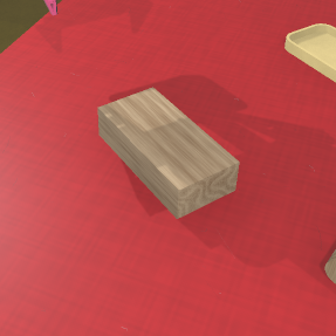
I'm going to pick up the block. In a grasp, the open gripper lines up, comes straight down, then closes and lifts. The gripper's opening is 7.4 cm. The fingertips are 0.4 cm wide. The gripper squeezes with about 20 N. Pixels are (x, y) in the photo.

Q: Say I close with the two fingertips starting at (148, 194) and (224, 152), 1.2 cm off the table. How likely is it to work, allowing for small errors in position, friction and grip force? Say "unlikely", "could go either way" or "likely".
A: likely
